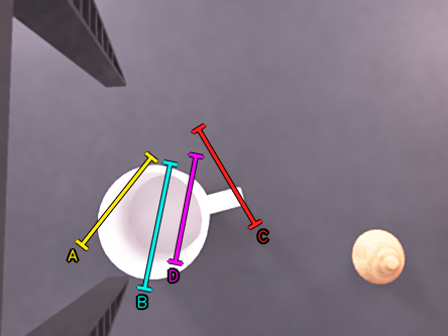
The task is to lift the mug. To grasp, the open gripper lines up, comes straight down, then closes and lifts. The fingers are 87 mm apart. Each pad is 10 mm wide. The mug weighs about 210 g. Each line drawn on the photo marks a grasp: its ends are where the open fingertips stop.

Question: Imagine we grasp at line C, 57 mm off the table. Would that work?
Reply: Yes
